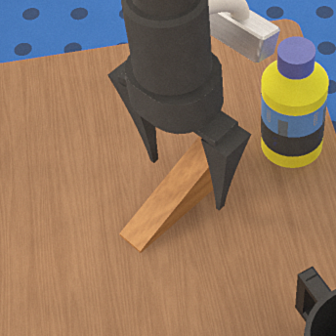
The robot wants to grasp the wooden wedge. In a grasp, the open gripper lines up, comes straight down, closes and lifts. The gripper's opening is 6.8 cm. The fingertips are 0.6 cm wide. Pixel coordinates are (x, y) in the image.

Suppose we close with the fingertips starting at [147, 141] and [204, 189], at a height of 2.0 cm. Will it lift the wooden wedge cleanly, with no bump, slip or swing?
Yes
